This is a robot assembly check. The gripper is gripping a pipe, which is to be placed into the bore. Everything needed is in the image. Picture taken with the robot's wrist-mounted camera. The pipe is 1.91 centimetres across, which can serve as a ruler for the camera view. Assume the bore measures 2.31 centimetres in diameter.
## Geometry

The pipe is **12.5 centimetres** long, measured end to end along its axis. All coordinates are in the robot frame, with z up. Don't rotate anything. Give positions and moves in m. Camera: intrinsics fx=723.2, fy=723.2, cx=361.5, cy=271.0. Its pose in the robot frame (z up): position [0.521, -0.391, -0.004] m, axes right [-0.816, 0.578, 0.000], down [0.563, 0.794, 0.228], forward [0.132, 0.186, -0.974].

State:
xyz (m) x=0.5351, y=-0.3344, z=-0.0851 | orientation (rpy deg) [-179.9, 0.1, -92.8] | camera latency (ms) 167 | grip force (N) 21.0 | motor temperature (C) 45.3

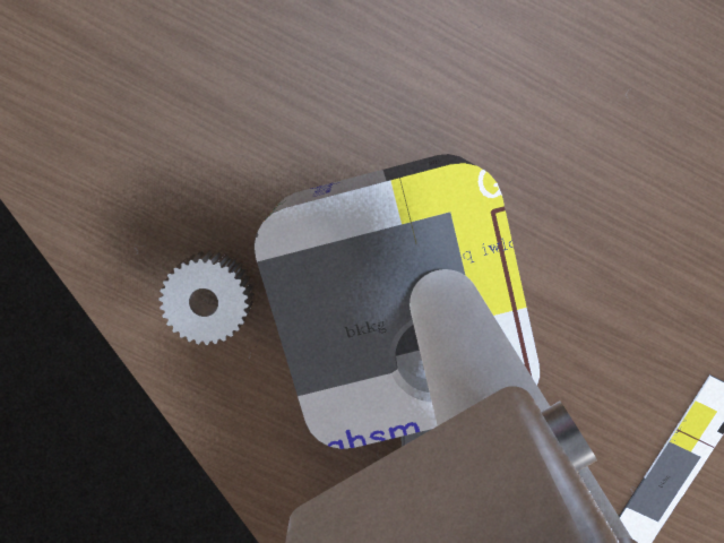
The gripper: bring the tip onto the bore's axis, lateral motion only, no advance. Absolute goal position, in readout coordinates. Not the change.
x=0.5468, y=-0.3203, z=-0.0851
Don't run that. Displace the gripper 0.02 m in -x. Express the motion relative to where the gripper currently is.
x=-0.0200, y=0.0000, z=0.0000
